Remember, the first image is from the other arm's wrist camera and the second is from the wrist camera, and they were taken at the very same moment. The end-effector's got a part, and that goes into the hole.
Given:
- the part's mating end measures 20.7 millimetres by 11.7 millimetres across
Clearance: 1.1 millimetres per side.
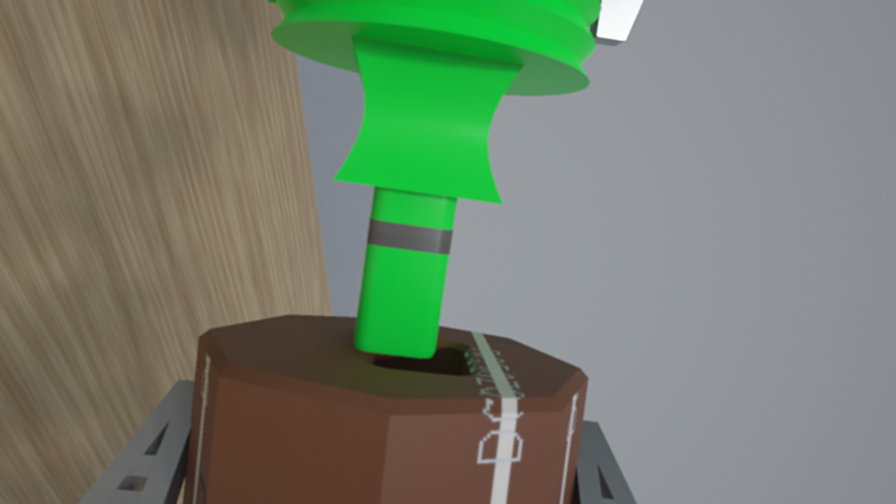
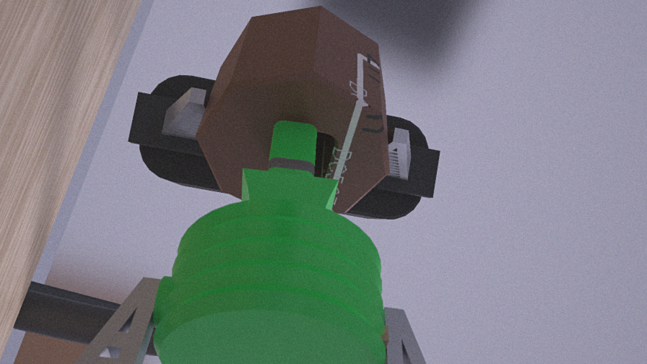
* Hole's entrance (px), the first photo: (422, 352)
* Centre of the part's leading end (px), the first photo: (392, 338)
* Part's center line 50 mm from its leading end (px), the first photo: (439, 7)
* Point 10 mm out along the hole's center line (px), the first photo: (429, 285)
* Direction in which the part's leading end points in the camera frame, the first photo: [-0.14, 0.98, 0.10]
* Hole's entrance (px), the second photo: (305, 162)
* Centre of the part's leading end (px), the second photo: (292, 148)
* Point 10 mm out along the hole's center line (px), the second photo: (303, 186)
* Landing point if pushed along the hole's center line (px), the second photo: (293, 146)
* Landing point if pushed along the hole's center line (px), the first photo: (392, 342)
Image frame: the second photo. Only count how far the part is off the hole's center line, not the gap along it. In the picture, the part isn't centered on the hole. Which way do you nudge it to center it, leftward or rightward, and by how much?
Rightward, 4 mm
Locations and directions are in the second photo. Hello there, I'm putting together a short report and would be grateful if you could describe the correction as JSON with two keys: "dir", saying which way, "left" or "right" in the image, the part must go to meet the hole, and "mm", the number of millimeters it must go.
{"dir": "right", "mm": 4}
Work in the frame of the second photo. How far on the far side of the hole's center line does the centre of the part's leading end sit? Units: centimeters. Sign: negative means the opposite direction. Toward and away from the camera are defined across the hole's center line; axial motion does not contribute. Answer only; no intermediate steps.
-0.5
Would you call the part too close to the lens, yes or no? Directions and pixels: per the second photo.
Yes
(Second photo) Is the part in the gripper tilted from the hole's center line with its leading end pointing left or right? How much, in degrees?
Left, 1°
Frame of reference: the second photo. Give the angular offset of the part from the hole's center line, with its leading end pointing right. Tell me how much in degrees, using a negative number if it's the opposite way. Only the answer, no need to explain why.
-1
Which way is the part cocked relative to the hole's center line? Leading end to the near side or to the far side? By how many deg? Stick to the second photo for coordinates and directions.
Near side, 2°
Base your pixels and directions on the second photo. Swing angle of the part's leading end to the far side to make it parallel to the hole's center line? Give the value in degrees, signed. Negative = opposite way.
2
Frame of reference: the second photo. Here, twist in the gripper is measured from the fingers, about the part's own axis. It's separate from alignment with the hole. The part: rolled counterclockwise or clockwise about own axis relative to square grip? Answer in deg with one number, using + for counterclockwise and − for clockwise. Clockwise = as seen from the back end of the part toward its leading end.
0
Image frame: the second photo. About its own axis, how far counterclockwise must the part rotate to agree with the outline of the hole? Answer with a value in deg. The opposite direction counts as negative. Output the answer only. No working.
-3
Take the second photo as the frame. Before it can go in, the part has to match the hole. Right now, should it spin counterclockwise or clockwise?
clockwise
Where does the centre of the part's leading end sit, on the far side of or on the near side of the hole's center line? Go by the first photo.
Far side
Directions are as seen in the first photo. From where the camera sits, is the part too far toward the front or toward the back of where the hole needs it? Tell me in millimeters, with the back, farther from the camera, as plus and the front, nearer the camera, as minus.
+5 mm
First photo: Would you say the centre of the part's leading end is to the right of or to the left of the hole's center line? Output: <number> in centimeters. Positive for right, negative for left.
-0.5
